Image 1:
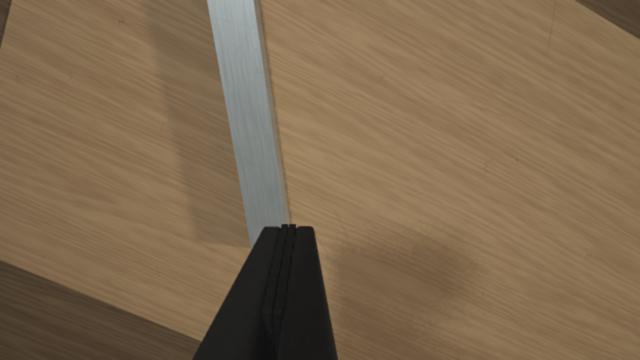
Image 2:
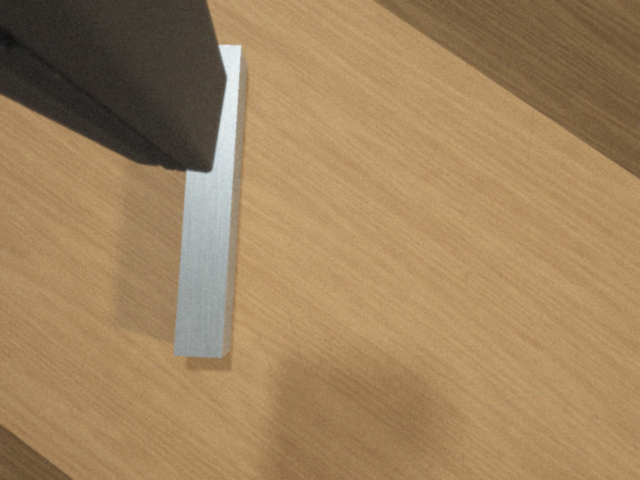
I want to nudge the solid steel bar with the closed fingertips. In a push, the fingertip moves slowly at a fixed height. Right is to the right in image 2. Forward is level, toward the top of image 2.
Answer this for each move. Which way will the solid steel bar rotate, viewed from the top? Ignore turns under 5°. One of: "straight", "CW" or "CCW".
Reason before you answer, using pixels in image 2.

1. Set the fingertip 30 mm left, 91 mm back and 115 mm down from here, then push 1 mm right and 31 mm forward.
Center of mass: (213, 199)
Path: (198, 417) to (203, 346)
The line of the push goes through the center of mass.
That leaves almost no lever to turn it.
Answer: straight
